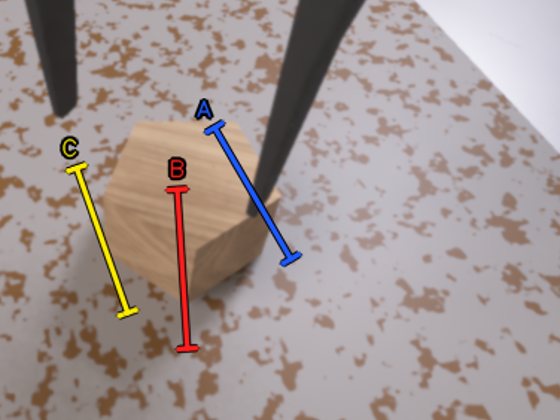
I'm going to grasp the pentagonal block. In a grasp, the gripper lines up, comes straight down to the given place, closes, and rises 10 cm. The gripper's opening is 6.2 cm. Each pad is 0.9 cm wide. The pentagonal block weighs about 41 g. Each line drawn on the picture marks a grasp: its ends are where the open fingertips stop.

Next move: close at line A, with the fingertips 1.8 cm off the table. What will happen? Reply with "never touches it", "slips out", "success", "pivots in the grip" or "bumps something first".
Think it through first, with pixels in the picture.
Open fingertips: (214, 127) and (290, 259)
Way in: clear.
The fingers overlap it by 1.6 cm from their tips.
Width at the pads: 3.7 cm
Once gripped, the pads press on it about 20° from head-on.
Weight: about 41 g
Center of mass: (185, 205), 2.3 cm horizontally from the middle of where it's gripped
The pads can hold that.
Answer: success
